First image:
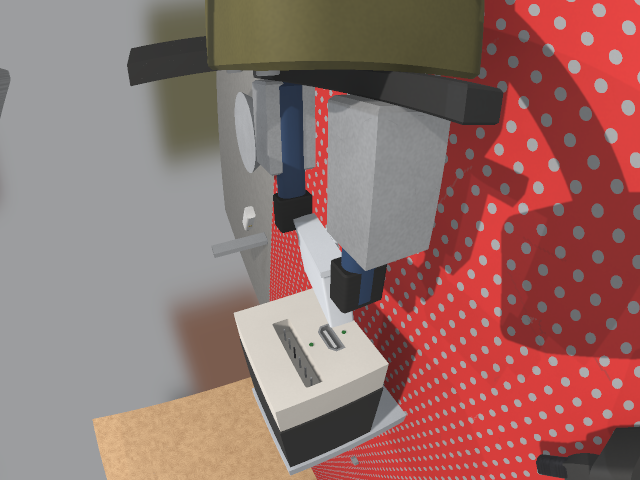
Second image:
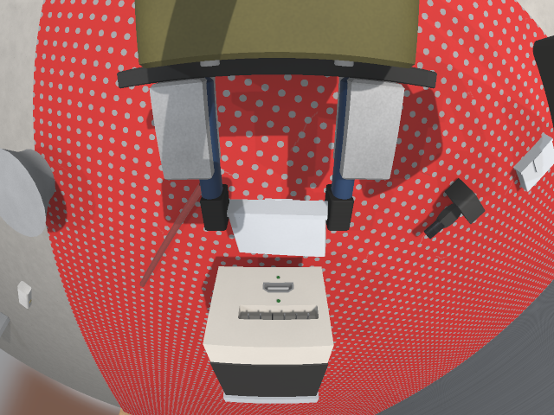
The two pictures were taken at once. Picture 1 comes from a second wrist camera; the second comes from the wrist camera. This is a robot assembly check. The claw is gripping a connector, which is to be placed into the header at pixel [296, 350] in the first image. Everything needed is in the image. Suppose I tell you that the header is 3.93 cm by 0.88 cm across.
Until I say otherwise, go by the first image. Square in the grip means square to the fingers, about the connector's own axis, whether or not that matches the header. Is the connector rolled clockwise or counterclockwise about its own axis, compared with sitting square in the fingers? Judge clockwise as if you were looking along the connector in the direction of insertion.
Clockwise

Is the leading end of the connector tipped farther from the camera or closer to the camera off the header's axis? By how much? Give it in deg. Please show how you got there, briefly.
If it were straight, the connector would be seen about 48° from end-on
It's seen about 51° from end-on
Its tail end leans 51 - 48 = 3° farther from the camera, so its leading end points closer to the camera
=> Closer, 3 degrees

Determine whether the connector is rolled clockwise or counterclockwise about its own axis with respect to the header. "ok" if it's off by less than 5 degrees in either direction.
Clockwise

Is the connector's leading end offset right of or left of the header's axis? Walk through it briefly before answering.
Leading end at x=326, y=292, header at x=296, y=350
Gap along the axis ≈ 30.9 mm
Pushed straight in, it lands at x=325, y=342
Its miss has a component of 29.5 px right
Scale that way ≈ 2.26 px/mm
Offset = 29.5 / 2.26 = 13.1 mm
=> Right

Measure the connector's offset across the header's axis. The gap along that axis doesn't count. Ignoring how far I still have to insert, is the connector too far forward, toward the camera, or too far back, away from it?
It's too far back.

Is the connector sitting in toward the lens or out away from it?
out
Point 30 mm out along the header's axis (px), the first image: x=292, y=302
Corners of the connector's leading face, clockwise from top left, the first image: x=304, y=268, x=322, y=263, x=354, y=321, x=330, y=328
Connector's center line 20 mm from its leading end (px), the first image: x=318, y=248
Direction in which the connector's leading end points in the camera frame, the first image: [0.15, 0.86, 0.49]
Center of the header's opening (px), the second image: x=278, y=312
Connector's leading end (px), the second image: x=282, y=248
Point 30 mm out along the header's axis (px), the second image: x=278, y=271
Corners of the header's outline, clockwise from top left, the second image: x=239, y=304, x=317, y=304, x=318, y=318, x=237, y=319
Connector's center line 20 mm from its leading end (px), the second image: x=277, y=214
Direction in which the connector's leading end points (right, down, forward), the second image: [0.11, 0.77, 0.62]
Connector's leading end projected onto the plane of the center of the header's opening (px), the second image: x=281, y=291

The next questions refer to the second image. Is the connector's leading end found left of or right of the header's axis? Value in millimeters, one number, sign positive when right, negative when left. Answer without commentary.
1.4

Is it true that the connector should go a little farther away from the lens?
No
